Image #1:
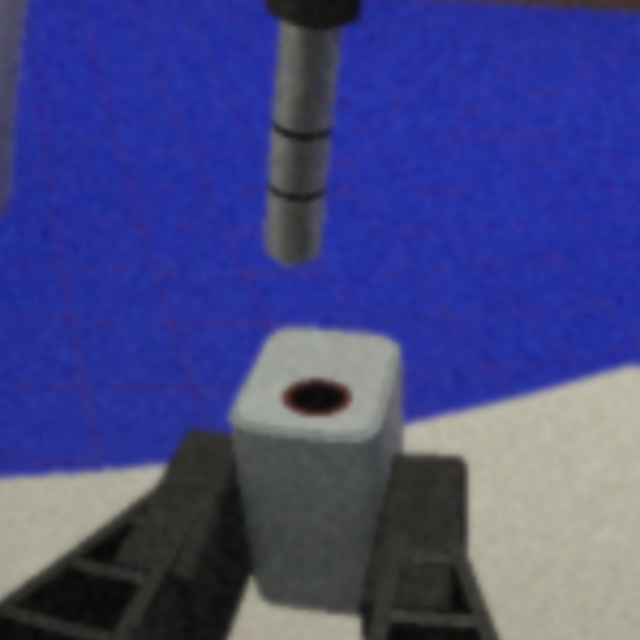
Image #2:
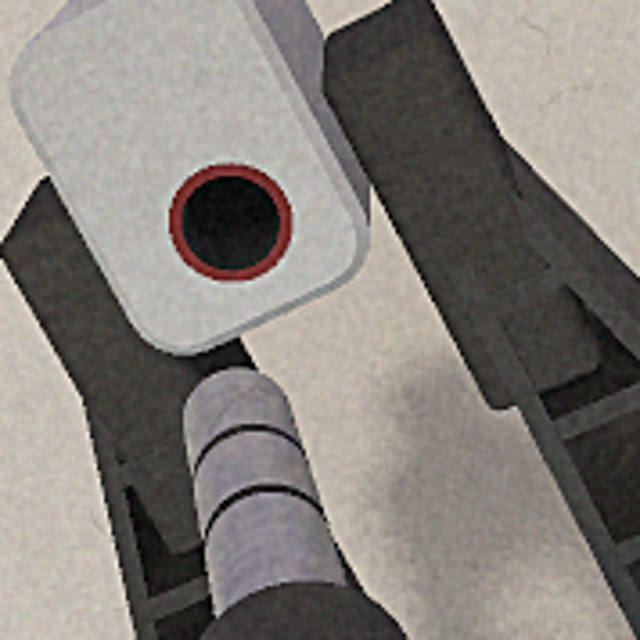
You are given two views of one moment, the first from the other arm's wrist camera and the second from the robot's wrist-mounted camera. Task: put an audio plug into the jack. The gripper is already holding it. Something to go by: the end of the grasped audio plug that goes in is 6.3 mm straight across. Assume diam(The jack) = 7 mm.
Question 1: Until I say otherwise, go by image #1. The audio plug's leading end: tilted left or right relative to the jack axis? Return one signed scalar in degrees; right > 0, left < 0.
-6.2
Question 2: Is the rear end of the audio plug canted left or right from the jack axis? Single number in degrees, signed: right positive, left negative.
+6.2
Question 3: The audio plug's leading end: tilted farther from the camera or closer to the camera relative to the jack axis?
farther
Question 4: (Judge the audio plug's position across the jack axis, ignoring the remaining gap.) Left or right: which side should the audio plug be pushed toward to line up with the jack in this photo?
right
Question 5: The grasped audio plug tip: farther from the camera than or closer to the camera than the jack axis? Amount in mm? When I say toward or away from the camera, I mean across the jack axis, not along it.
5 mm closer
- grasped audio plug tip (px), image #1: (291, 254)
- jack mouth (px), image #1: (317, 397)
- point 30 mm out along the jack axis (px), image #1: (303, 186)
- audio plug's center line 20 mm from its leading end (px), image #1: (304, 97)
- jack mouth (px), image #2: (230, 223)
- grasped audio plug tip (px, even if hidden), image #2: (236, 413)
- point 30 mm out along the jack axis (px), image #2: (192, 374)
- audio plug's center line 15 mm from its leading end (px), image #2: (263, 528)
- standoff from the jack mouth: 24 mm
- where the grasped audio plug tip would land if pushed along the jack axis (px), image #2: (258, 288)
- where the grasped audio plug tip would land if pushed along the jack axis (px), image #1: (304, 419)
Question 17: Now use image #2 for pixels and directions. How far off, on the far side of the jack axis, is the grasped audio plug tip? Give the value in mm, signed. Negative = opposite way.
+4
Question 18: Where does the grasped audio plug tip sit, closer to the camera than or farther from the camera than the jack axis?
farther
